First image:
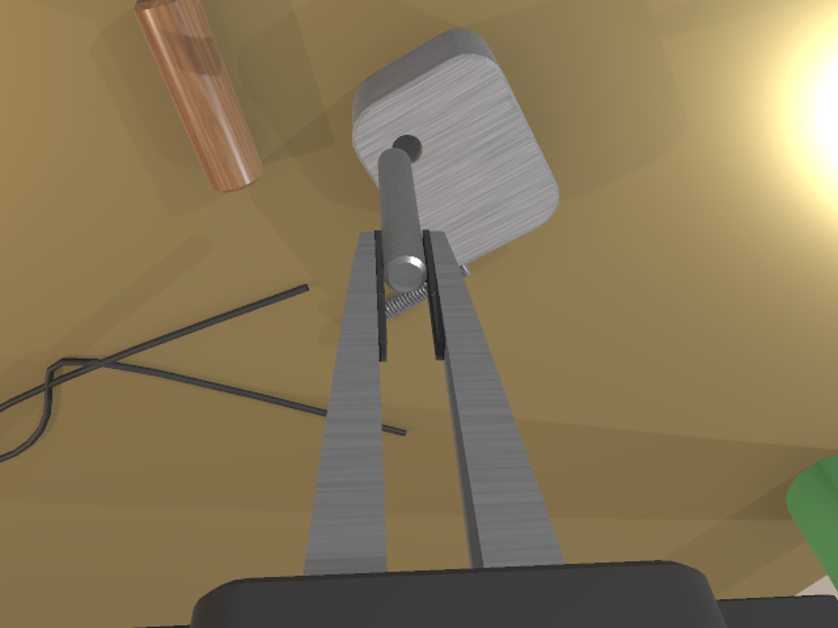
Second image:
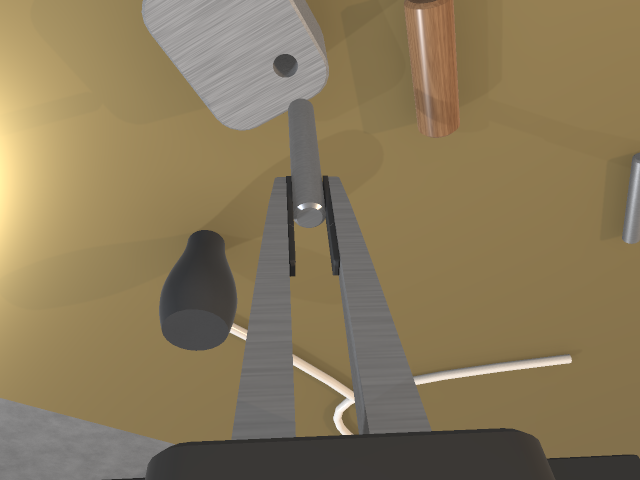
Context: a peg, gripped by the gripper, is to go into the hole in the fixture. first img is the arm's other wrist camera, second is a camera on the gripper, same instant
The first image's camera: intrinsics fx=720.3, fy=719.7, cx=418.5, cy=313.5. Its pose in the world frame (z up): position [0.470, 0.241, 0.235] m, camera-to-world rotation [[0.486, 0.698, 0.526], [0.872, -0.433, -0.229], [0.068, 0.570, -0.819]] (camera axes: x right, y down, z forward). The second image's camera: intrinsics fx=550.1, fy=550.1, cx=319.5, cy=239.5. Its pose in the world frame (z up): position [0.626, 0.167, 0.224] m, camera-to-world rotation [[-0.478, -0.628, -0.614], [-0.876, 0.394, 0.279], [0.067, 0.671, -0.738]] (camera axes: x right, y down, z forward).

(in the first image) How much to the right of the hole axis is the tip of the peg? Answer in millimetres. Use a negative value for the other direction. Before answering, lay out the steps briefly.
Tip at (394, 162), hole at (407, 149)
Gap along the axis ≈ 22.3 mm
Pushed straight in, it lands at (391, 132)
Its miss has a component of 13.7 px left
Scale that way ≈ 3.36 px/mm
Offset = 13.7 / 3.36 = 4.1 mm
=> -4.1
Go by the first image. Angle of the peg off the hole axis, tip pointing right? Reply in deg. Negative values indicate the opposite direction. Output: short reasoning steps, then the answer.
Tip at (394, 162)
50 mm back along its center line: (403, 255)
If it were straight, that would be at (403, 255)
The difference has a component of 0.0 px right
At about 4.69 px/mm, that's 0.0 / 4.69 = 0.0 mm
Its back end leans asin(0.0 / 50) = 0° that way
=> 0
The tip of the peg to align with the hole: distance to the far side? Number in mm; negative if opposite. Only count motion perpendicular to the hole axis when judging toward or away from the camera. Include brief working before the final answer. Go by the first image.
The first image: tip at (394, 162), hole at (407, 149)
The second image: tip at (300, 108), hole at (285, 65)
Let g be the gap along the axis, d the offset away from the first image's camera, and s the offset to the right in the first image
s ≈ -4.1 mm
In the first image it looks 2.8 mm out along the axis: 0.38 g + 0.93 d + 0.02 s = 2.8
In the second image it looks 14.4 mm out along the axis: 0.42 g - 0.91 d + 0.08 s = 14.4
Solving: g = 22.2 mm, d = -6.0 mm
=> 6.0
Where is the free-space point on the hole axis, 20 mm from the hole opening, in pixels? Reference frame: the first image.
(410, 177)
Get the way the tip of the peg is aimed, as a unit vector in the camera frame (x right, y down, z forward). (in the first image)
[-0.07, -0.57, 0.82]
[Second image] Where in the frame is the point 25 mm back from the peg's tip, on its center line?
(303, 148)
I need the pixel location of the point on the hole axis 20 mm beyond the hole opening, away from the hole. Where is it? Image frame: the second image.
(286, 91)
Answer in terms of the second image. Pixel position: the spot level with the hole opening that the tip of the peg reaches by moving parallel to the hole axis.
(298, 79)
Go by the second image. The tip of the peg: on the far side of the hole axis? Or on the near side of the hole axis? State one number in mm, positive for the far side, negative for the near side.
5.7
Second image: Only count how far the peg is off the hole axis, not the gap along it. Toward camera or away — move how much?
5.7 mm toward the camera.
